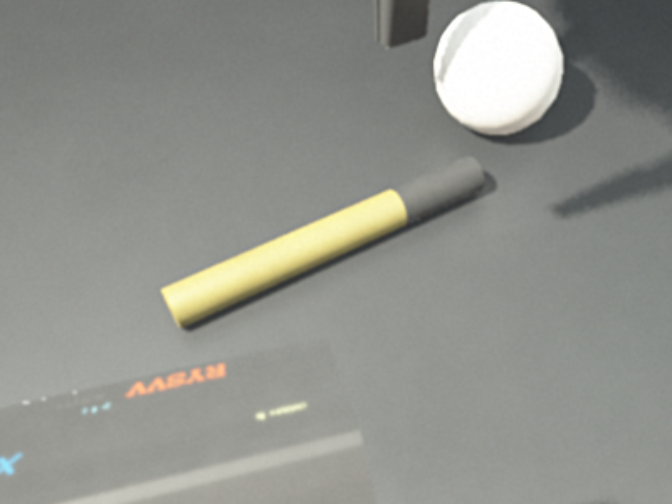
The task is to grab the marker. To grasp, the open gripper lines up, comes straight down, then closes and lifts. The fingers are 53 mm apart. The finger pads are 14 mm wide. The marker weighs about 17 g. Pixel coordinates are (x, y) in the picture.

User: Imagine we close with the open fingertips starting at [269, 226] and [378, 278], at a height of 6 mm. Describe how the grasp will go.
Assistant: It's held firmly, and lifts cleanly.
